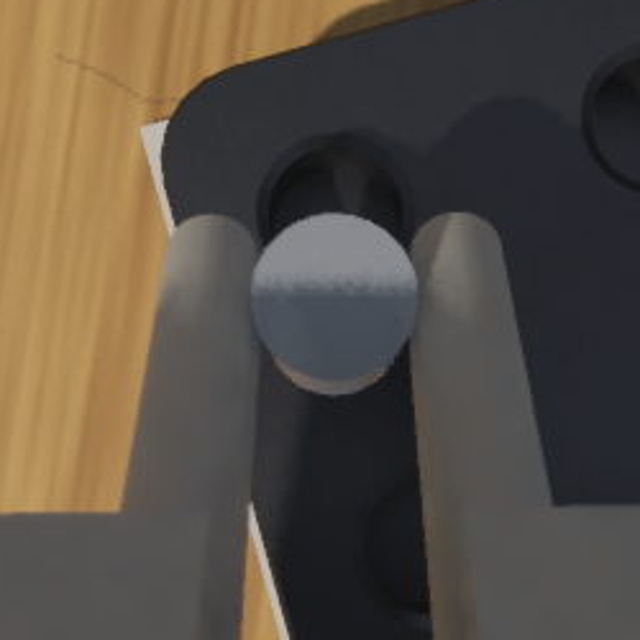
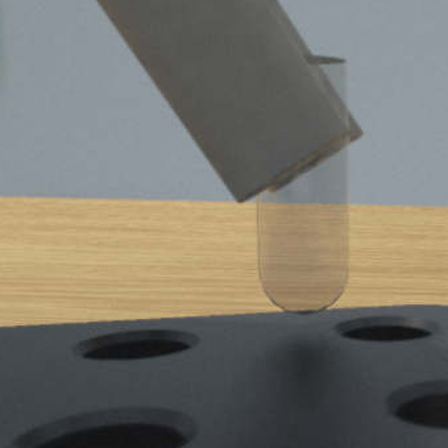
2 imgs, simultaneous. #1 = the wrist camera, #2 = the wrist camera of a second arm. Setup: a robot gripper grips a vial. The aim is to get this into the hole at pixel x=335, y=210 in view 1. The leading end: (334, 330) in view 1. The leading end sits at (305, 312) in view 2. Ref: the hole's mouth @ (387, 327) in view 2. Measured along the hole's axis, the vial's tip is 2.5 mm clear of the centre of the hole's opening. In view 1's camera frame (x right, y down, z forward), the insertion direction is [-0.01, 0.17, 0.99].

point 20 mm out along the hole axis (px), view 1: (335, 183)
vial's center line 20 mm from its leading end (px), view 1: (334, 315)
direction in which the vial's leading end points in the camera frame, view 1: [-0.01, 0.17, 0.99]
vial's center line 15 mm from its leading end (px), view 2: (303, 221)
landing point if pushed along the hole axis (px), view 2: (305, 327)
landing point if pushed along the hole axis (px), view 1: (334, 331)
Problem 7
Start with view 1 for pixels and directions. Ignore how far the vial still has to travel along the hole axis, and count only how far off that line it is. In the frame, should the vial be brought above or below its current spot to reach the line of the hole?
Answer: Above
